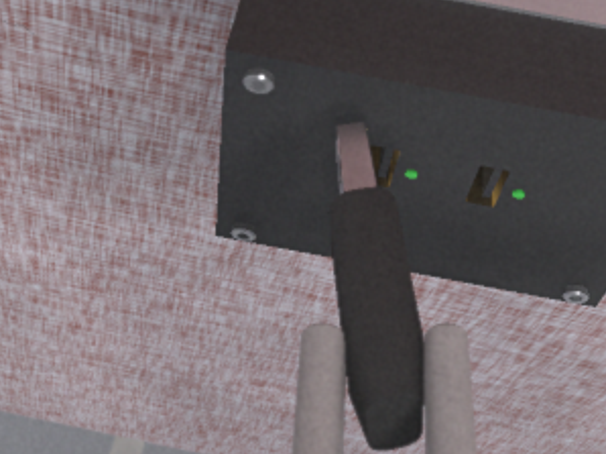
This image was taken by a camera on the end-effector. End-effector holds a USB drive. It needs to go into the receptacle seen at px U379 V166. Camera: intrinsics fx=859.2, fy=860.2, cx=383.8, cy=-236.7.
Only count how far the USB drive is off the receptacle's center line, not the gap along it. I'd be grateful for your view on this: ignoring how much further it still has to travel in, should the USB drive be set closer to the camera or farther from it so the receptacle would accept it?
farther
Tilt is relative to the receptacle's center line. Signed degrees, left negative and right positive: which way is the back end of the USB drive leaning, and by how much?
+15°
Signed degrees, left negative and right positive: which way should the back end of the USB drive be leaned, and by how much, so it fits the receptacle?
-15°
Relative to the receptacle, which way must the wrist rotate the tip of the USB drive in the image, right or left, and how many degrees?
Right, 15 degrees
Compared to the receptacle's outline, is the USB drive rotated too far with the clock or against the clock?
against
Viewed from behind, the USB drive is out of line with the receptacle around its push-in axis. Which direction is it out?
Counterclockwise
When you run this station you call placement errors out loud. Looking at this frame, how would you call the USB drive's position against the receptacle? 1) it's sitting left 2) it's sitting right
1
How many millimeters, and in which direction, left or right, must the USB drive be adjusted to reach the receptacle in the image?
5 mm, right
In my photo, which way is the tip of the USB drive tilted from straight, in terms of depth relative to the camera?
Away from the camera
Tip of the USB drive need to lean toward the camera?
Yes
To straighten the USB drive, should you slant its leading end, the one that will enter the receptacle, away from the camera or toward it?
toward
